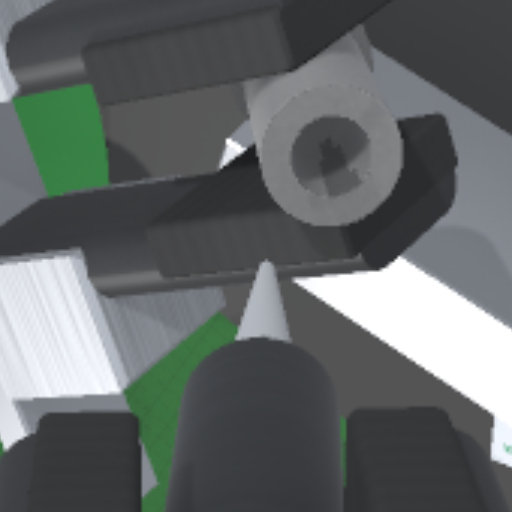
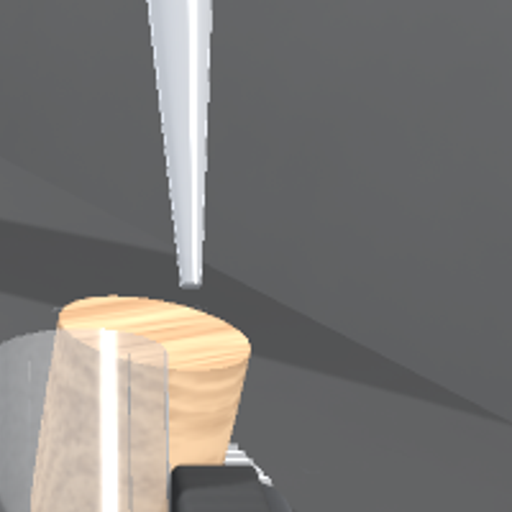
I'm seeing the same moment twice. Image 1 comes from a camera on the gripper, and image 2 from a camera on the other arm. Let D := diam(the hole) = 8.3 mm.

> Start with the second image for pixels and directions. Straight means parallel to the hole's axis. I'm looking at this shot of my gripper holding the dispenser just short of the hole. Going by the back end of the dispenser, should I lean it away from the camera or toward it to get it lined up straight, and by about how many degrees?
Away from the camera, 4°
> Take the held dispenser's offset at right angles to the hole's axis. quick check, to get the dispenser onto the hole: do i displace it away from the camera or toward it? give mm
away from the camera, 9.0 mm
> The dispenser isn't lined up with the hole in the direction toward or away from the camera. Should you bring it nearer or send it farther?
Farther
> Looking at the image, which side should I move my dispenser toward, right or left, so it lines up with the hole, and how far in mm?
Left, 8.9 mm
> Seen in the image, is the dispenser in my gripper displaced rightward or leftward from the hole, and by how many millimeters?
Rightward, 8.9 mm
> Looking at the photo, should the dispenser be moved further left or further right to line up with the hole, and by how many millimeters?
Further left, 8.9 mm
